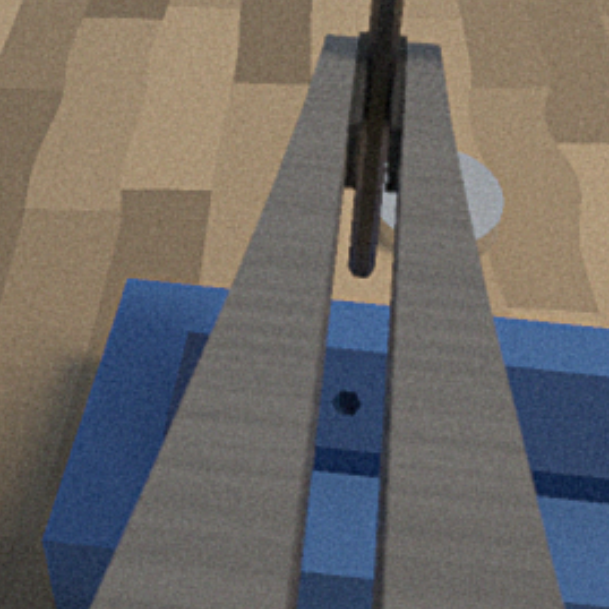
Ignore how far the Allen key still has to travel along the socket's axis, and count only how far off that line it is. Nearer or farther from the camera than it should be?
farther

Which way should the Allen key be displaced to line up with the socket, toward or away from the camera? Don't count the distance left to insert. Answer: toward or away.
toward
